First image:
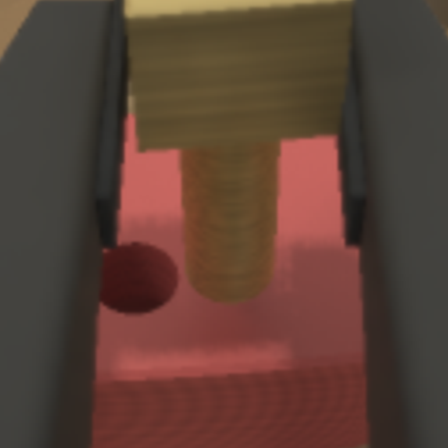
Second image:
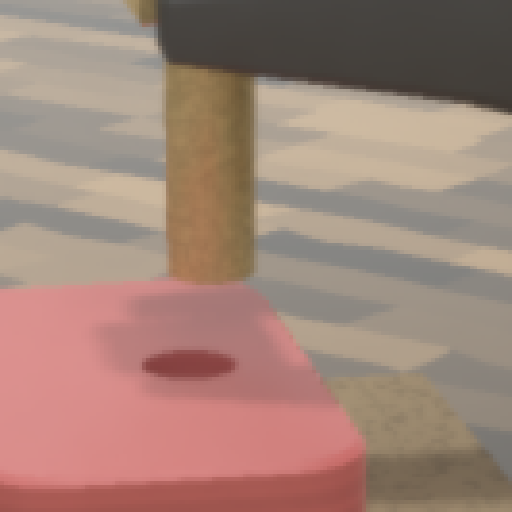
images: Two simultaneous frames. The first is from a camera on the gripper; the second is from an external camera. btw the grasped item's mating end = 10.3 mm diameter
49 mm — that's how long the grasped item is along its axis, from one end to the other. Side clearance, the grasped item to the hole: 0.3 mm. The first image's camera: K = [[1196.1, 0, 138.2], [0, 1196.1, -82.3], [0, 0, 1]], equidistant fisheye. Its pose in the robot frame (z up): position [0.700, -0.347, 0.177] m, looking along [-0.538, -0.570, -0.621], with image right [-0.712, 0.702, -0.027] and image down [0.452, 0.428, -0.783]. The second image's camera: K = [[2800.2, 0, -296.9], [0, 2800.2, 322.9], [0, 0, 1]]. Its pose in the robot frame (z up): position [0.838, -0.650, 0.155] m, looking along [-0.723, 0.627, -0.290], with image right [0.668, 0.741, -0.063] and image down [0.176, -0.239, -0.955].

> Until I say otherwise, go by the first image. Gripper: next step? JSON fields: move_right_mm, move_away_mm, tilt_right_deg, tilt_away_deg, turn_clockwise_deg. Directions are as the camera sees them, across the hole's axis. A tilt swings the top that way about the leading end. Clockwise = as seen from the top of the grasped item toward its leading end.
{"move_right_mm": -11.3, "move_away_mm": 3.8, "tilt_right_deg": 2, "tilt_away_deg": 0, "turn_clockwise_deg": 0}
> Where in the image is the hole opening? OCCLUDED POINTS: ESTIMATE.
(134,277)
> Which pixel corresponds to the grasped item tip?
(229,266)
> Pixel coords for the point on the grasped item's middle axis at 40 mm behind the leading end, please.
(228,13)
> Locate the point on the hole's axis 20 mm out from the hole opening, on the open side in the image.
(129,175)
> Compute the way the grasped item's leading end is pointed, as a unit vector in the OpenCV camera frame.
[0.06, 0.78, 0.62]
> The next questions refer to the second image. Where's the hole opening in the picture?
(189,364)
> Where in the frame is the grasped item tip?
(211,271)
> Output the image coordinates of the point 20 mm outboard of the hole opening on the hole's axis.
(187,195)
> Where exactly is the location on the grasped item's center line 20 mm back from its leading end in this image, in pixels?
(209,105)
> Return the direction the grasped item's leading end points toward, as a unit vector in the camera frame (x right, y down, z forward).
[0.07, 0.95, 0.32]
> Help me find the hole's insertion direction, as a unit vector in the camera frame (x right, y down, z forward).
[0.06, 0.95, 0.29]
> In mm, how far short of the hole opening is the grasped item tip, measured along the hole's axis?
7.7 mm
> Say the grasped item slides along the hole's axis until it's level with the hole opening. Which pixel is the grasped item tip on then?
(212,334)
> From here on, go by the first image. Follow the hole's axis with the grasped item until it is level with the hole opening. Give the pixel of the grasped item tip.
(227,303)
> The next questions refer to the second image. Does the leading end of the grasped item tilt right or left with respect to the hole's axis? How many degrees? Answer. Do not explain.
0°
